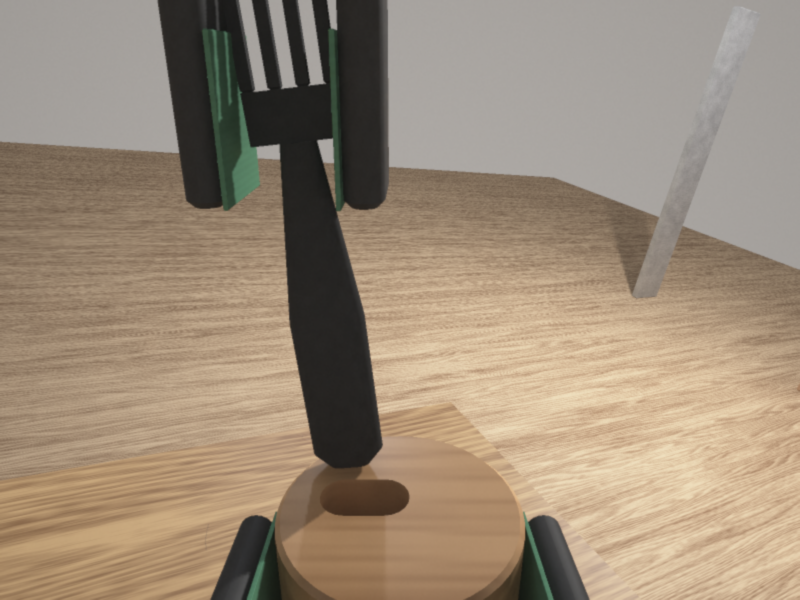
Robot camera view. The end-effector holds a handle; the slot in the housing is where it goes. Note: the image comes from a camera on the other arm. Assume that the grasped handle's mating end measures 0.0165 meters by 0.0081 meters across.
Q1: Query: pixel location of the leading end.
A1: (350,461)

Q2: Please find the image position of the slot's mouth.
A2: (364,496)

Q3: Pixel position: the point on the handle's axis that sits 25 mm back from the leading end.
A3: (335,368)

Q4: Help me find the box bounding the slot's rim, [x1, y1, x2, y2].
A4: [320, 479, 409, 515]

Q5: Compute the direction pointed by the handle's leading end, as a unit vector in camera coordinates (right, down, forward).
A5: [0.11, 0.93, 0.35]

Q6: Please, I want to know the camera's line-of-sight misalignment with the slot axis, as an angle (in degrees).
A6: 48.3

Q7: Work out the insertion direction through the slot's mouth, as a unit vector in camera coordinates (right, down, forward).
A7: [0.00, 0.92, 0.39]

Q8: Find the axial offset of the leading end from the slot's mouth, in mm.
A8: 1

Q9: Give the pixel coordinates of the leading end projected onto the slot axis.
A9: (364,494)

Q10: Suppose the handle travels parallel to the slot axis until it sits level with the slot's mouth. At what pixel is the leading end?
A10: (350,463)

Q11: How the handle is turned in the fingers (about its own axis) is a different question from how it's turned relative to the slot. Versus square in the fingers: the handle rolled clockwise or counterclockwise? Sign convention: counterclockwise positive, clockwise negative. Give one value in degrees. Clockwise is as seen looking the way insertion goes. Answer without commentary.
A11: -0.1

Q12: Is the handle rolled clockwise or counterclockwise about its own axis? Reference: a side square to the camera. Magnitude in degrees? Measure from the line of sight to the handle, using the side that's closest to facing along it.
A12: 11.7 degrees clockwise

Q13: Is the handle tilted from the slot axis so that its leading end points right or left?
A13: right

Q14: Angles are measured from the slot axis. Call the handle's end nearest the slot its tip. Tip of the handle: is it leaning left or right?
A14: Right.

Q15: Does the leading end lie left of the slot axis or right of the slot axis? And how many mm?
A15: 3 mm left

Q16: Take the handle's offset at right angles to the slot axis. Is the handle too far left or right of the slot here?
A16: left

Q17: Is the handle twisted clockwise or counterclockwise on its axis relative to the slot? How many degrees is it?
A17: 1.4 degrees clockwise

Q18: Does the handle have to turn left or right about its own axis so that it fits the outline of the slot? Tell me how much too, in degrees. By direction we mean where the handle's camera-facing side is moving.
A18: 1.4 degrees right

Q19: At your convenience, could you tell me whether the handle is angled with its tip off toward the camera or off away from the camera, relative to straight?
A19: Toward

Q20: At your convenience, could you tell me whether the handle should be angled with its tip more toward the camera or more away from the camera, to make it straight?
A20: Away

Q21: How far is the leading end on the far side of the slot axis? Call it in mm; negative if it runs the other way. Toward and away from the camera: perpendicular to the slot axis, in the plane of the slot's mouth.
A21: +12

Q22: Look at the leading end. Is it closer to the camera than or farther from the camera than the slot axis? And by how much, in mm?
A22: 12 mm farther
